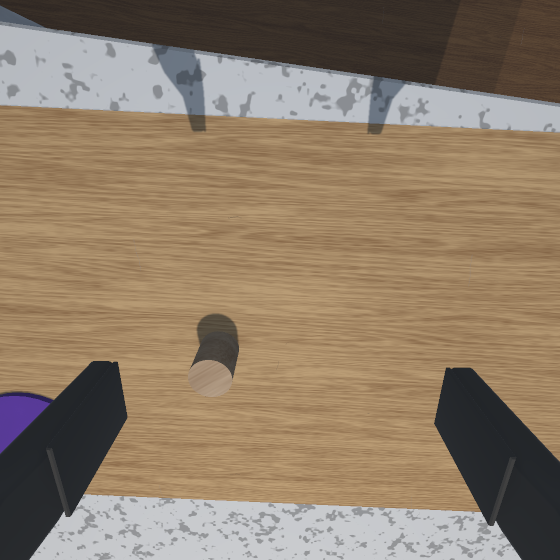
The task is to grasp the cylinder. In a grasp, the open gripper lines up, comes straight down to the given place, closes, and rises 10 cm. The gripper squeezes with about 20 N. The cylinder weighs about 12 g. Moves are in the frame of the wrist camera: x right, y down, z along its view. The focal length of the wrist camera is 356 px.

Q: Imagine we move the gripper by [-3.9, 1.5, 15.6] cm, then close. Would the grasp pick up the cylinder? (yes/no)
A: yes
